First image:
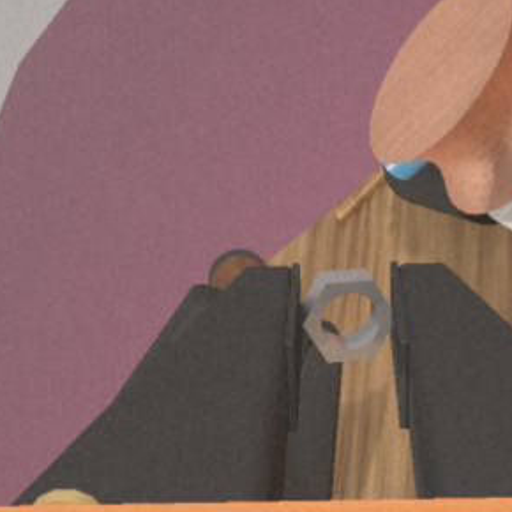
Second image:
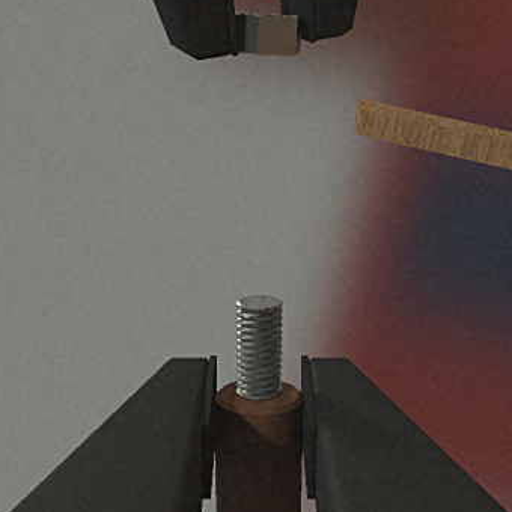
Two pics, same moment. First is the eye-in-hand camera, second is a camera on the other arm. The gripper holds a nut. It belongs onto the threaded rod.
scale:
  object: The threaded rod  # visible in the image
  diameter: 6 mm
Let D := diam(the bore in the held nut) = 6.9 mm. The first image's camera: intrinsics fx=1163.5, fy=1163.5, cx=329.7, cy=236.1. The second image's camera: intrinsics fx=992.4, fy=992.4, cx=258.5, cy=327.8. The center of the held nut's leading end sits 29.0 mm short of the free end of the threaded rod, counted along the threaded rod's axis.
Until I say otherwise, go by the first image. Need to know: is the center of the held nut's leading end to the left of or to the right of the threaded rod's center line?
Right

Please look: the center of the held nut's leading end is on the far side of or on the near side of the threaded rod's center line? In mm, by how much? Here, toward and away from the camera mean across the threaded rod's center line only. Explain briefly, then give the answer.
The first image: leading end at (342, 307), threaded rod at (261, 388)
The second image: leading end at (263, 53), threaded rod at (259, 301)
Let g be the gap along the axis, d the offset away from the first image's camera, and s the offset to the right in the first image
s ≈ 13.3 mm
In the first image it looks -7.3 mm out along the axis: 0.37 g + 0.93 d - 0.1 s = -7.3
In the second image it looks 34.3 mm out along the axis: 0.96 g - 0.24 d + 0.17 s = 34.3
Solving: g = 28.9 mm, d = -17.9 mm
=> 17.9 mm to the near side

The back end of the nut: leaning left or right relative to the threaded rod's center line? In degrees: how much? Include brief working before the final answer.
Leading end at (342, 307)
10 mm back along its center line: (358, 335)
If it were straight, that would be at (355, 334)
The difference has a component of 2.7 px right
At about 8.98 px/mm, that's 2.7 / 8.98 = 0.3 mm
Its back end leans asin(0.3 / 10) = 2° that way, so its leading end points left
=> 2° right

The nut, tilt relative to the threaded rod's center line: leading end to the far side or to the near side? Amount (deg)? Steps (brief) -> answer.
If it were straight, the nut would be seen about 19° from end-on
It's seen about 21° from end-on
Its back end leans 21 - 19 = 2° to the far side, so its leading end points to the near side
=> 2° to the near side
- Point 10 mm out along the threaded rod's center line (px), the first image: (267, 414)
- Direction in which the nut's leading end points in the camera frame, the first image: [-0.17, -0.25, 0.95]
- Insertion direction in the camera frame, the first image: [-0.13, -0.24, 0.96]
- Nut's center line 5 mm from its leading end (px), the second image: (265, 15)
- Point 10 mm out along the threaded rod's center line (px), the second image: (260, 223)
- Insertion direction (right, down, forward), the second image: [0.00, 0.95, 0.32]
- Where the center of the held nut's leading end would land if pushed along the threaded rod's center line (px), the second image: (262, 256)
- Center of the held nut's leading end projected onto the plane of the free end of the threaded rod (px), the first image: (314, 248)
